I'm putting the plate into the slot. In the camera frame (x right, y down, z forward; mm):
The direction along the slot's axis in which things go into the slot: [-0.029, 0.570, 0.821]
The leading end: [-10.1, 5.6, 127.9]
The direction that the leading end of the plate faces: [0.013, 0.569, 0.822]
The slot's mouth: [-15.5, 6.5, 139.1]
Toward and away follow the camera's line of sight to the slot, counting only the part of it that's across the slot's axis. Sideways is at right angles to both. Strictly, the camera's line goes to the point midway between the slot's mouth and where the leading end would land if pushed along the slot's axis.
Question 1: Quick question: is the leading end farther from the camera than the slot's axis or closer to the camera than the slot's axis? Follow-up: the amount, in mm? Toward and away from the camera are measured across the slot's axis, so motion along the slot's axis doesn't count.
Closer, 6.3 mm
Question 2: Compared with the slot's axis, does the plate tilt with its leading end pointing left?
No
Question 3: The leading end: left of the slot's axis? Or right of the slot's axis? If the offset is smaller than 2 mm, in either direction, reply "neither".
Right
